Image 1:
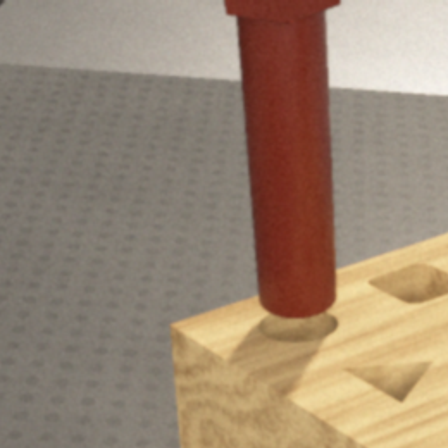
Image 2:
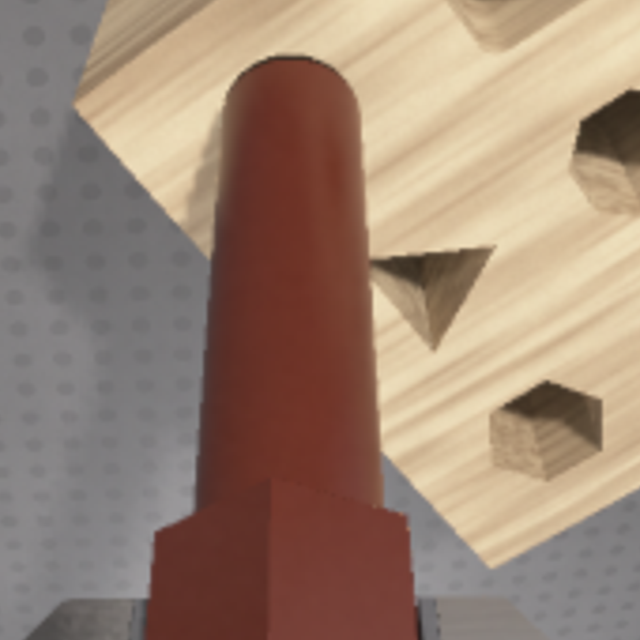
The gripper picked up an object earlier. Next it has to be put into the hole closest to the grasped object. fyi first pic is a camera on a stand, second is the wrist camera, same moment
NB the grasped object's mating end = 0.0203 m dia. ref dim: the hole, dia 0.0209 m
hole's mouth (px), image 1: (298, 324)
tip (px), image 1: (297, 296)
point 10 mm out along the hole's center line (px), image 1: (296, 289)
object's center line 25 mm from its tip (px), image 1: (292, 212)
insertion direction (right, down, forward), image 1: [0.03, 0.87, 0.49]
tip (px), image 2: (291, 117)
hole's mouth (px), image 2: (290, 117)
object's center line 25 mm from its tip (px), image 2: (290, 225)
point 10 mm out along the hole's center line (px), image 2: (290, 145)
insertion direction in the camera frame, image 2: [-0.02, -0.46, 0.89]
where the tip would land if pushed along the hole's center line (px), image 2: (291, 99)
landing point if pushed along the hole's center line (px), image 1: (298, 319)

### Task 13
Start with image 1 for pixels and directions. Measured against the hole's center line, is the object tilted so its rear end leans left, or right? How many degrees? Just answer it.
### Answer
1° left

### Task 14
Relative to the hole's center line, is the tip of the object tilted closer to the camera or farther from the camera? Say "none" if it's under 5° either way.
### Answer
farther

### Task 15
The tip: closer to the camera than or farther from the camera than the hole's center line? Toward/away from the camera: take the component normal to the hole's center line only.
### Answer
farther

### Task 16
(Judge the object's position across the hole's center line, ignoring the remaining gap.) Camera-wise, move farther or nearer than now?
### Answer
Nearer

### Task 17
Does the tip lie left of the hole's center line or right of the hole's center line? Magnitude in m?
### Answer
0.0002 m right
